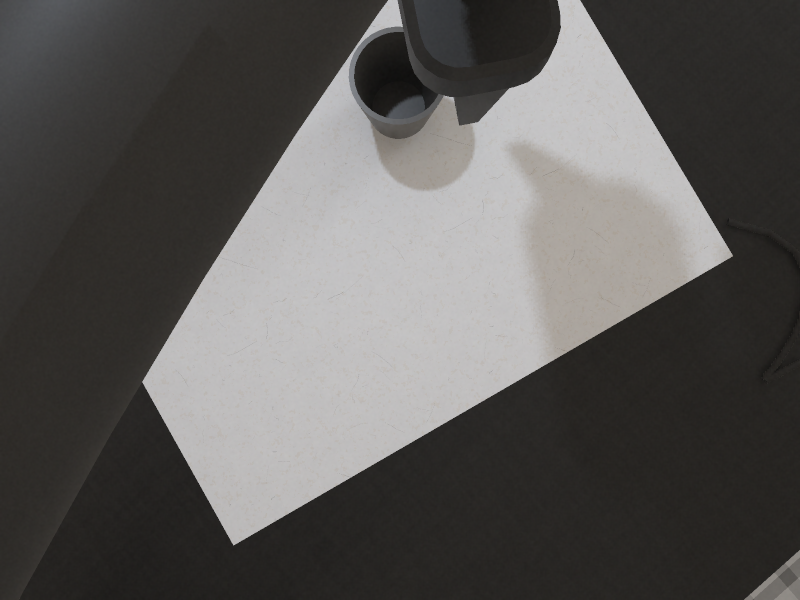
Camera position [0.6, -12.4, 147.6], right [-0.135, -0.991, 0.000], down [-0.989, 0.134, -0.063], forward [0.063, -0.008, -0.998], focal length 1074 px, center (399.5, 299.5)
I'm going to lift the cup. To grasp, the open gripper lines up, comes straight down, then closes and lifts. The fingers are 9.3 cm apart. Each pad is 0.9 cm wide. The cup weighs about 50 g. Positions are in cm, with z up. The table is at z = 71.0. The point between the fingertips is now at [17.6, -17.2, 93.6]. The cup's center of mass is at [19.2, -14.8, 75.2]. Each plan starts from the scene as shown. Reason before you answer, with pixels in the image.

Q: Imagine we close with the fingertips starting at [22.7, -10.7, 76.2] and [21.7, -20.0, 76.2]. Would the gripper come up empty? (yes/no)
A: Open fingertips: [332, 47] and [469, 43]
Their height above the table: 5.2 cm
Way in: clear.
The fingers overlap it by 3.6 cm from their tips.
They meet a corner or a slope.
That's too steep for friction to hold.
Answer: yes

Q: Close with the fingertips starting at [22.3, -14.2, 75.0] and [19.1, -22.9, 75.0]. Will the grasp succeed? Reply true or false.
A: Open fingertips: [384, 50] and [516, 80]
Their height above the table: 4.0 cm
Way in: a finger hits the cup at [375, 33].
Answer: false

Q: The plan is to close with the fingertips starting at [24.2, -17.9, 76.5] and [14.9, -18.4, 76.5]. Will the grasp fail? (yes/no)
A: Open fingertips: [434, 10] and [460, 144]
Their height above the table: 5.5 cm
Way in: clear.
The fingers overlap it by 3.3 cm from their tips.
They only catch its edge, so the first finger pushes it aside.
Answer: yes
